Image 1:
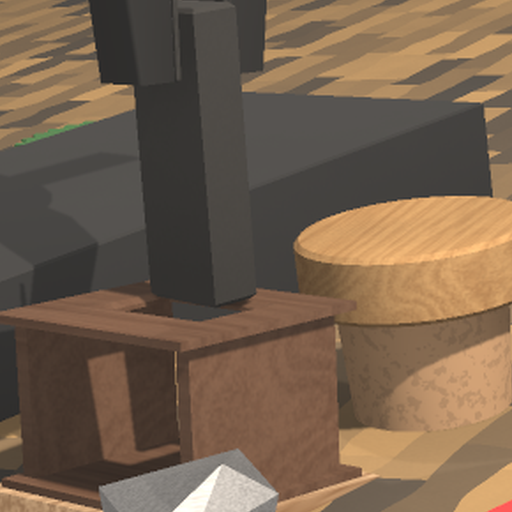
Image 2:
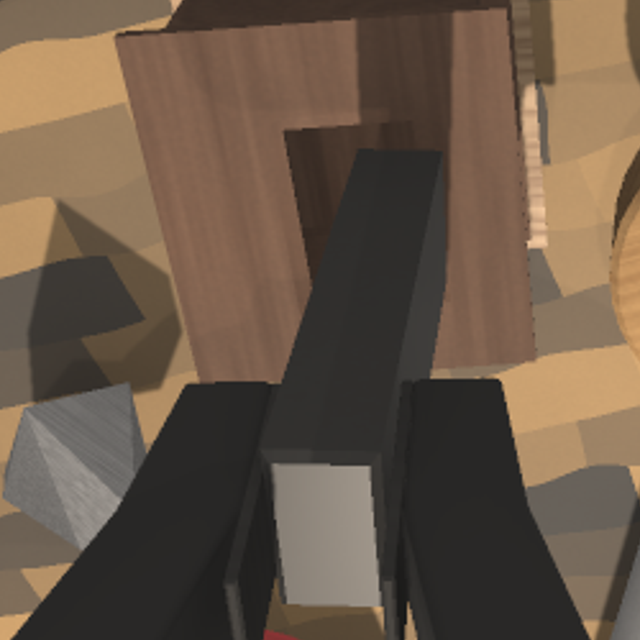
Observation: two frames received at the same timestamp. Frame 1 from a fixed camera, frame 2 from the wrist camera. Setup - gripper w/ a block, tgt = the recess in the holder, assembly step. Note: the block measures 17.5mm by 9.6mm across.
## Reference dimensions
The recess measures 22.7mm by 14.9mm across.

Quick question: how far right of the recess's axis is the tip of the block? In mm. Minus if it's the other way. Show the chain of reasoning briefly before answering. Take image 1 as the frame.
Leading end at (203, 297), recess at (183, 305)
Gap along the axis ≈ 0.6 mm
Pushed straight in, it lands at (203, 300)
Its miss has a component of 20.4 px right
Scale that way ≈ 5.68 px/mm
Offset = 20.4 / 5.68 = 3.6 mm
=> +3.6
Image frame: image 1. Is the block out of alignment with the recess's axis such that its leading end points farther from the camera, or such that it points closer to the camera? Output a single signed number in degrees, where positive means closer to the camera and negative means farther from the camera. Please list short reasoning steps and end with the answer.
If it were straight, the block would be seen about 80° from end-on
It's seen about 77° from end-on
Its rear end leans 80 - 77 = 3° closer to the camera, so its leading end points farther from the camera
=> -3
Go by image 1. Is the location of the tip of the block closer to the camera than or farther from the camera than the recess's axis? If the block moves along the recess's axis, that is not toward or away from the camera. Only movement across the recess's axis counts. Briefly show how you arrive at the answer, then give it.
Image 1: leading end at (203, 297), recess at (183, 305)
Image 2: leading end at (404, 211), recess at (360, 214)
Let g be the gap along the axis, d the offset away from image 1's camera, and s the offset to the right in image 1
s ≈ 3.6 mm
In image 1 it looks 1.3 mm out along the axis: 0.98 g + 0.18 d = 1.3
In image 2 it looks -1.3 mm out along the axis: 0.51 g - 0.77 d + 0.4 s = -1.3
Solving: g = 0.6 mm, d = 4.0 mm
=> farther
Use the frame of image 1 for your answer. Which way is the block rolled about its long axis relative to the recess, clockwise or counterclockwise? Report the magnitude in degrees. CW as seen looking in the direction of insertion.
clockwise, 4 degrees
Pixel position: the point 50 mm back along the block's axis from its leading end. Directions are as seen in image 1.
(181, 14)
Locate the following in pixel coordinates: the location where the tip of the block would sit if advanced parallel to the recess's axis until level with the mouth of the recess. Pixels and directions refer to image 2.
(404, 209)
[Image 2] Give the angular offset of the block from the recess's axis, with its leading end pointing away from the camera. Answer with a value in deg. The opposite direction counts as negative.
-2
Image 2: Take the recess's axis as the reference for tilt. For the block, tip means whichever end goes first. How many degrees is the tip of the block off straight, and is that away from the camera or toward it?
2°, toward the camera
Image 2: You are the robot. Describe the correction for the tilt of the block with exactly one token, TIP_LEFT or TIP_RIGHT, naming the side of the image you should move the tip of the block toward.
TIP_LEFT
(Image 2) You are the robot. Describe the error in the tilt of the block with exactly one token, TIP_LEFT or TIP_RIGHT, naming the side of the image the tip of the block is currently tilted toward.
TIP_RIGHT
